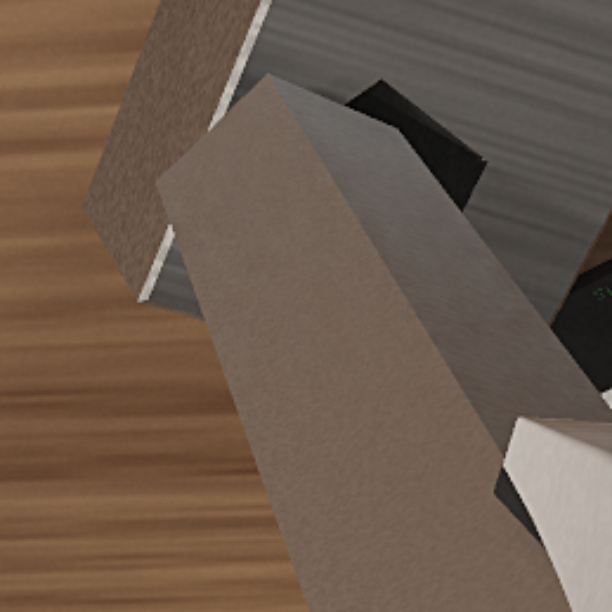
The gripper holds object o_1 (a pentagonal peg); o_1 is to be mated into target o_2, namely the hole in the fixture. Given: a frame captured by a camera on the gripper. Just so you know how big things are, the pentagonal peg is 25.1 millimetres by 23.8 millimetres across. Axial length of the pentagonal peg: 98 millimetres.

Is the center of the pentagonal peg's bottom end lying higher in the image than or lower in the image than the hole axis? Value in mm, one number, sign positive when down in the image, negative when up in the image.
-2.5

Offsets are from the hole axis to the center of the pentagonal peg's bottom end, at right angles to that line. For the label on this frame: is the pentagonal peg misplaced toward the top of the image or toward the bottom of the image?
Top

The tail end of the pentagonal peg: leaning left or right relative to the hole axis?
Left

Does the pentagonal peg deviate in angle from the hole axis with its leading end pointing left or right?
Right

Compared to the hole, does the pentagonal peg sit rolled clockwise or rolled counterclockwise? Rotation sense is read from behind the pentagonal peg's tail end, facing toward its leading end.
Counterclockwise

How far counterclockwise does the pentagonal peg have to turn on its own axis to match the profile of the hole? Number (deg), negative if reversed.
-12

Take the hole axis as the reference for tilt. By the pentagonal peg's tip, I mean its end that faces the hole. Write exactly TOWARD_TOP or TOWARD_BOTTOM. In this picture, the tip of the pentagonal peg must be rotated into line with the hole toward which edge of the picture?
TOWARD_BOTTOM

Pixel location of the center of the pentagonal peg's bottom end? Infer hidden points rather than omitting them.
(275, 186)

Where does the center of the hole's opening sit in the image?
(364, 202)

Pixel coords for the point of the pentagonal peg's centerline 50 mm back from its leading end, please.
(396, 417)

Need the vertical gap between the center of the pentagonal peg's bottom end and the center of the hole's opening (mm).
3.6 mm

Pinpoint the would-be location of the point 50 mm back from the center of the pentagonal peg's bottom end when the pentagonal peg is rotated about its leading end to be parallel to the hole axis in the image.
(437, 335)

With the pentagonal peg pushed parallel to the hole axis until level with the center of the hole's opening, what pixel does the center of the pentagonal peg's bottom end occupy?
(266, 179)
